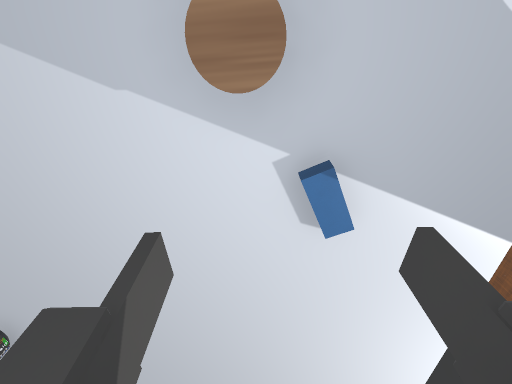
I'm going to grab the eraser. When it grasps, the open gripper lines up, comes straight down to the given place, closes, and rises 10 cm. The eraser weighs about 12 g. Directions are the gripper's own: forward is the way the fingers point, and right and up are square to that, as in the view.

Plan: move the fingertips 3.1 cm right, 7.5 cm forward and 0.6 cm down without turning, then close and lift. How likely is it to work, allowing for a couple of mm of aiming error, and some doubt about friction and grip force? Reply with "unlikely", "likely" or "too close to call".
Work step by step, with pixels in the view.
Open fingertips: (250, 178) and (390, 175)
Their height above the table: 0.5 cm
Way in: clear.
The fingers overlap it by 0.7 cm from their tips.
Width at the pads: 2.9 cm
Once gripped, the pads press on it head-on.
Weight: about 12 g
Center of mass: (327, 201), 2.0 cm horizontally from the middle of where it's gripped
The pads can hold that.
Answer: likely

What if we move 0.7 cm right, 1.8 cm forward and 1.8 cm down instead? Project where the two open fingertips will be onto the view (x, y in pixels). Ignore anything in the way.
(201, 252) and (391, 249)

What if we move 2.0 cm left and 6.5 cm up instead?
(38, 77) and (405, 66)
